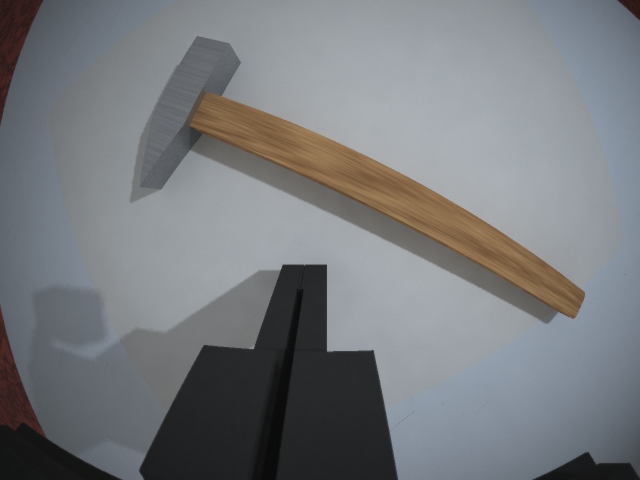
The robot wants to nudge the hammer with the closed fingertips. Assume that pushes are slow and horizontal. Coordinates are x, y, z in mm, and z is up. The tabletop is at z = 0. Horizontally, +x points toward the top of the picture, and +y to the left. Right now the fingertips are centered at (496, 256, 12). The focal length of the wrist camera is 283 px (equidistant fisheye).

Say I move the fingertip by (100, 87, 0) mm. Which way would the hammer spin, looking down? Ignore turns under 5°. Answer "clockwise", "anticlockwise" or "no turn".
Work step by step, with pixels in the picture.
The push goes from (305, 286) to (148, 96).
In the picture, it goes mostly up.
The center of mass is at (224, 114).
The push's line passes left of the center of mass.
Pushing up, left of the center of mass, turns it clockwise.
Answer: clockwise

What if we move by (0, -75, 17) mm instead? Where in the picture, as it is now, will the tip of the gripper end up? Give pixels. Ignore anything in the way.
(476, 293)

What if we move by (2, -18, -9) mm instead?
(343, 278)
